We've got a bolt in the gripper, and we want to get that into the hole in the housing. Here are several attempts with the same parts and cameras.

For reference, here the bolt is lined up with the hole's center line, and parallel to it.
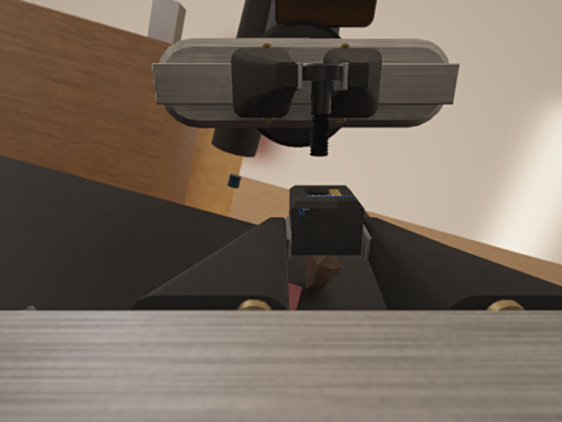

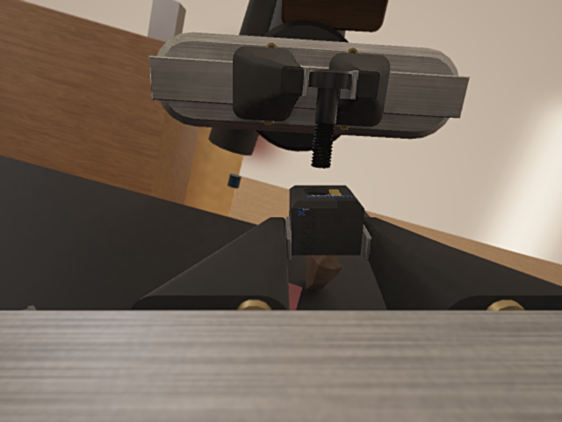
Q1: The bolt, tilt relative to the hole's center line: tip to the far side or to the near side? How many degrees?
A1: 0°

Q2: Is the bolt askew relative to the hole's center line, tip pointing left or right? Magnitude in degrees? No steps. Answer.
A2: 3° left

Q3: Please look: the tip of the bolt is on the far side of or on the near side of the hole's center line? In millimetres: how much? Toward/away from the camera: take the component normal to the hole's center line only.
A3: 6.7 mm to the near side
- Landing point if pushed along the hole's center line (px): (319, 197)

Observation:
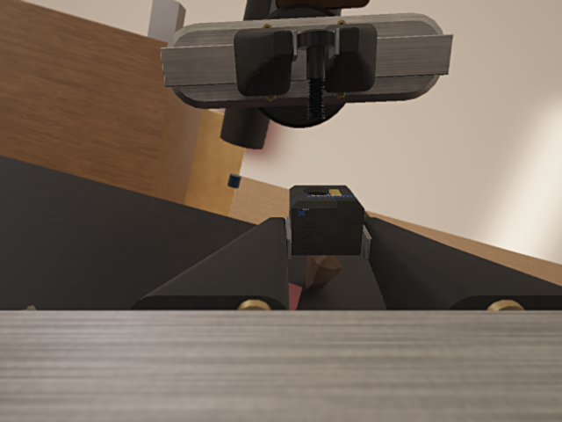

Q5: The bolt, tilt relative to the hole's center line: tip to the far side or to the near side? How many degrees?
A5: 0°

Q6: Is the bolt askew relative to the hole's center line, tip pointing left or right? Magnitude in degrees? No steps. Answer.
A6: 2° right

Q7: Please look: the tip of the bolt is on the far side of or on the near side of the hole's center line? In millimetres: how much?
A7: 11.2 mm to the far side
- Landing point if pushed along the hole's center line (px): (313, 182)

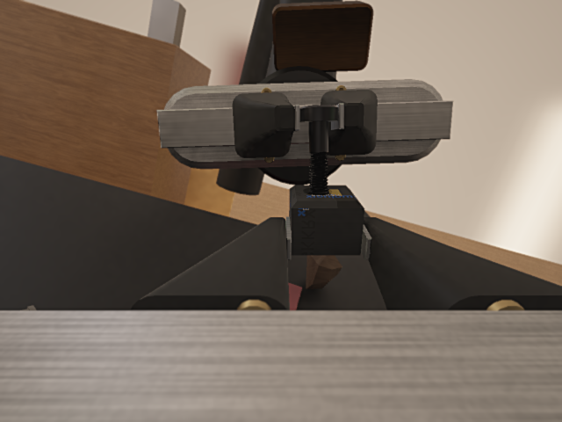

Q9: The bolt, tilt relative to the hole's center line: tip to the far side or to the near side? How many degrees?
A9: 6° to the near side

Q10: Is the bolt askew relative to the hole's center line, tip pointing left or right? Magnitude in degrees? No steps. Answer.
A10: 3° right

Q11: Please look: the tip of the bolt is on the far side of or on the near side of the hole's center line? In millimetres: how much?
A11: 3.1 mm to the near side
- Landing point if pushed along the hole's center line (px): (318, 193)
